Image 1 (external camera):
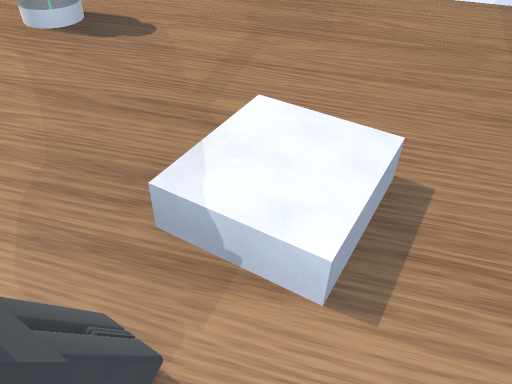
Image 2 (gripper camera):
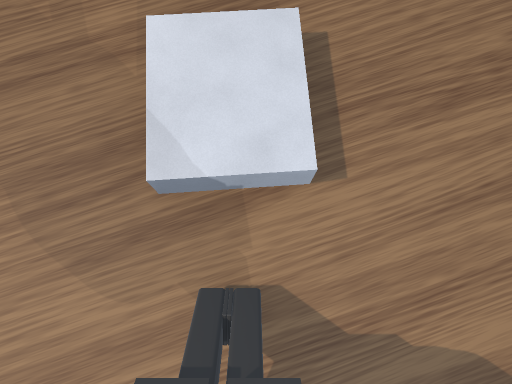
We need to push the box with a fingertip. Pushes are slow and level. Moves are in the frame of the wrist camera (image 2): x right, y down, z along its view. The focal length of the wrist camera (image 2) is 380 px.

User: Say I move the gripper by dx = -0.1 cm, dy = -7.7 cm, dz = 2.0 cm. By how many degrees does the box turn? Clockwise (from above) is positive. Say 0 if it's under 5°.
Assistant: 0

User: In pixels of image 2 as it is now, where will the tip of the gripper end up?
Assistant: (231, 139)

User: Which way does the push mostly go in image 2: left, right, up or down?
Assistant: up
